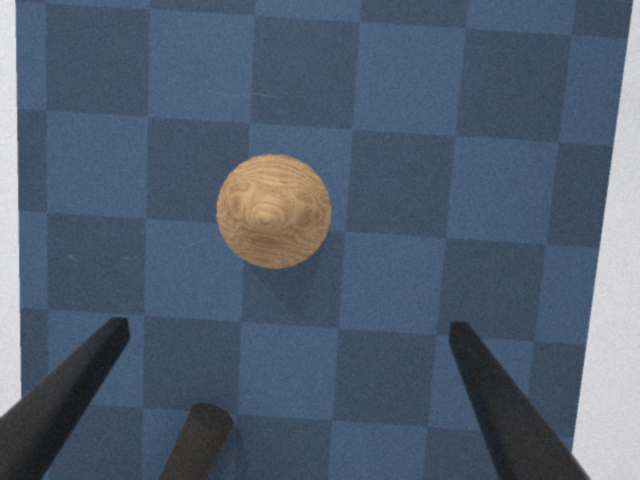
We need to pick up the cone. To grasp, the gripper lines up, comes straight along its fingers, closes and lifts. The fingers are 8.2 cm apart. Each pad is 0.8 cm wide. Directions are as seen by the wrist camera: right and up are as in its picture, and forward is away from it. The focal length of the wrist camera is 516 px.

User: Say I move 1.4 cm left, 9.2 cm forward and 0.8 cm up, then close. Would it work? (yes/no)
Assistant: no

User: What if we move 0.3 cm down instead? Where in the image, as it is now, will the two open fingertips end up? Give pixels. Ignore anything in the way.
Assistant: (128, 340) and (449, 344)

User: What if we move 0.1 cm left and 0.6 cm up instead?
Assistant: (127, 305) and (447, 309)

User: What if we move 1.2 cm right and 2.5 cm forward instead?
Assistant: (198, 313) and (468, 317)

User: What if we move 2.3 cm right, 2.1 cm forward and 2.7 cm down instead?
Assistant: (231, 405) and (508, 409)
